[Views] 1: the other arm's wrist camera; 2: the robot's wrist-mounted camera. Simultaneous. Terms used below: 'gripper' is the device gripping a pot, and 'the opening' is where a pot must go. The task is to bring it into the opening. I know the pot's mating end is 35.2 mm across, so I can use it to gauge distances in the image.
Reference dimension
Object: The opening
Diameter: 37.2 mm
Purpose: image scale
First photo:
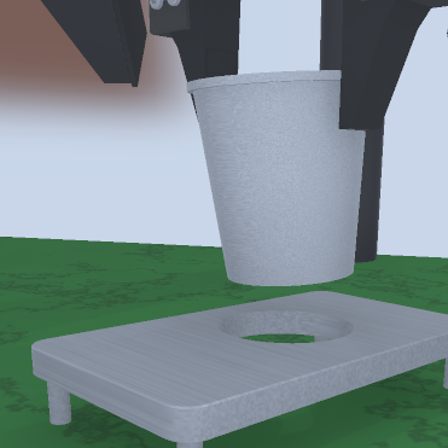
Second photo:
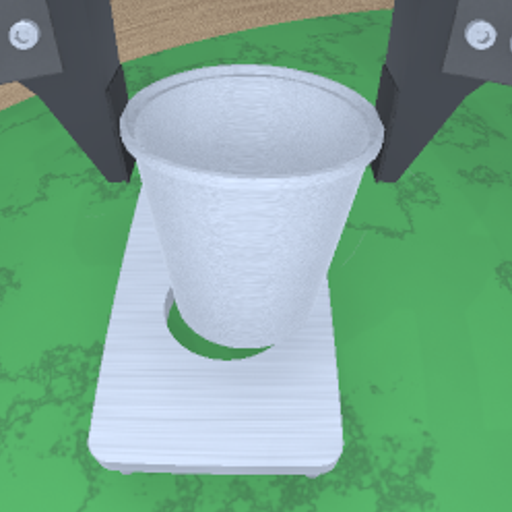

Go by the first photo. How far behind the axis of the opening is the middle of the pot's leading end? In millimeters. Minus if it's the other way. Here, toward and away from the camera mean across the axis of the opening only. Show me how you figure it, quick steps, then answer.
The first photo: leading end at (290, 273), opening at (286, 325)
The second photo: leading end at (245, 292), opening at (228, 303)
Let g be the gap along the axis, d the offset away from the first photo's camera, and s the offset to the right in the first photo
s ≈ 0.9 mm
In the first photo it looks 14.7 mm out along the axis: 0.97 g + 0.24 d = 14.7
In the second photo it looks 2.6 mm out along the axis: 0.61 g - 0.61 d - 0.5 s = 2.6
Solving: g = 13.1 mm, d = 8.1 mm
Final answer: 8.1
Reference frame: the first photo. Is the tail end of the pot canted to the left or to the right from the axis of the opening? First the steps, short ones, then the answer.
Leading end at (290, 273)
50 mm back along its center line: (280, 81)
If it were straight, that would be at (294, 81)
The difference has a component of 13.8 px to the left
At about 3.87 px/mm, that's 13.8 / 3.87 = 3.6 mm
Its tail end leans asin(3.6 / 50) = 4° that way, so its leading end points to the right
Final answer: left
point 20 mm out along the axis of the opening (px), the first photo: (287, 252)
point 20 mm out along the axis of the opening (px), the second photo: (225, 255)
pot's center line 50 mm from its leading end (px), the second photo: (252, 109)
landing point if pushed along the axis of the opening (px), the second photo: (246, 322)
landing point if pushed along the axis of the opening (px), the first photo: (289, 318)
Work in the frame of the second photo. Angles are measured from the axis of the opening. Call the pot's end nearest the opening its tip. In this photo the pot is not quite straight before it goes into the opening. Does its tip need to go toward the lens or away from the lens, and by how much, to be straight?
Away from the lens, 4°
